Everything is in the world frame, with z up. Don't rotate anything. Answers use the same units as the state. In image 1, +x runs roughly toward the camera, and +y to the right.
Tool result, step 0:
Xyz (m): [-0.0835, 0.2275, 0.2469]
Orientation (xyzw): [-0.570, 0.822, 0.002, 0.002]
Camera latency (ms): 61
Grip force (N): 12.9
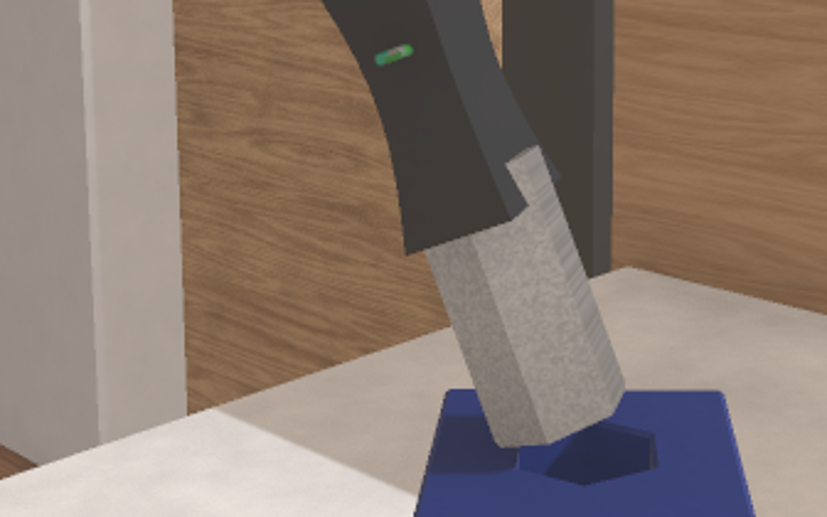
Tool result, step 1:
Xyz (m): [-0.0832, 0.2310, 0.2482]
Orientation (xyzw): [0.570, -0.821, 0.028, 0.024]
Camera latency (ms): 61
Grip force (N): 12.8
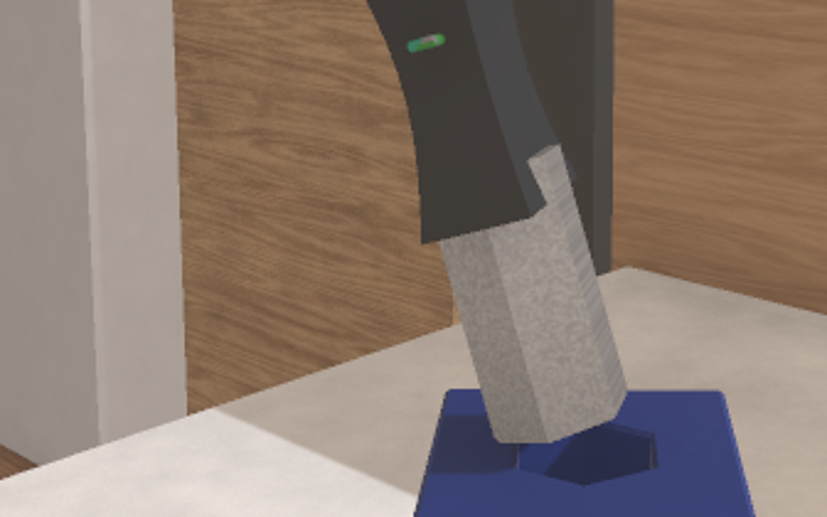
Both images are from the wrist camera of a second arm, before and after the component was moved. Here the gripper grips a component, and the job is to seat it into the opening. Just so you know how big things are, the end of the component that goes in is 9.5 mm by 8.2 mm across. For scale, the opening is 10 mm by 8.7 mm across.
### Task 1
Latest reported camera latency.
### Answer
61 ms
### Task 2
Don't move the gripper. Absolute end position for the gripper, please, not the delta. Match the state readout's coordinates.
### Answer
[-0.0832, 0.2310, 0.2482]
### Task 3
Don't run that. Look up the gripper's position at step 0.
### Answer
[-0.0835, 0.2275, 0.2469]
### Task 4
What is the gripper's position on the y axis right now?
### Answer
0.2310
